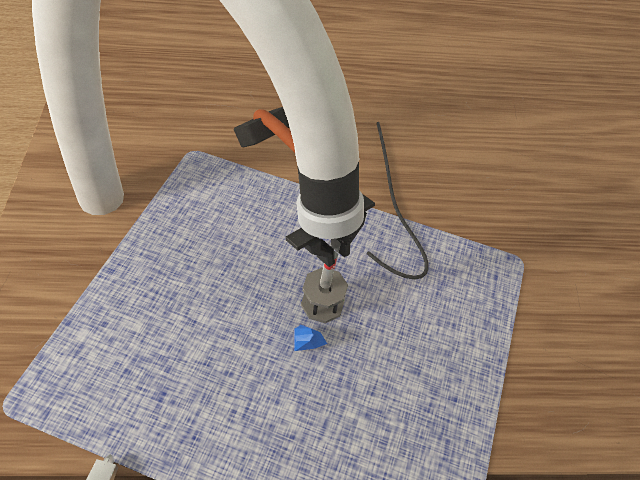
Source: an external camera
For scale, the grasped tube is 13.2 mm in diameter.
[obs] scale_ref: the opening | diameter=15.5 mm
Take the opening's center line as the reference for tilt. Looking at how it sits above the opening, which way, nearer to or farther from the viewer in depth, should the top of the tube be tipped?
Toward the viewer
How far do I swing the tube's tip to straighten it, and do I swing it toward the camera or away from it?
2°, away from the camera
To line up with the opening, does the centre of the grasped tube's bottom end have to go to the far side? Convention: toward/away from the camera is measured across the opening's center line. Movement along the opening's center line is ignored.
No
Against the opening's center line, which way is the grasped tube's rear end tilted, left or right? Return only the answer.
Right
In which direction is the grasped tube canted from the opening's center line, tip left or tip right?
Left
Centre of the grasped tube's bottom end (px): (325, 284)
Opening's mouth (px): (325, 287)
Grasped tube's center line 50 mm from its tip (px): (330, 259)
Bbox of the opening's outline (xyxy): [319, 281, 332, 292]
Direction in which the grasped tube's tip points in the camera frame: [-0.12, 0.61, 0.78]
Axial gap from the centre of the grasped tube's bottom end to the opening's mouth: 0.4 mm
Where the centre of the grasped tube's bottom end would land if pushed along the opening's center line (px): (325, 284)
